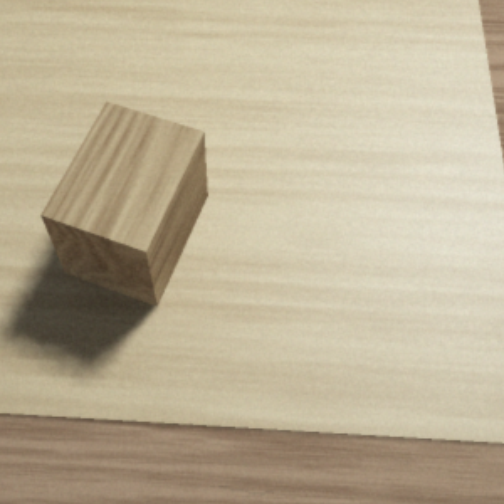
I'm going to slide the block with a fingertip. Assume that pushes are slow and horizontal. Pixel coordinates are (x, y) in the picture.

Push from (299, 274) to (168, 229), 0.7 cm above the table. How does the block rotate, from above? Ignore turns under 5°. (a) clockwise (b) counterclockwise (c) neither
c
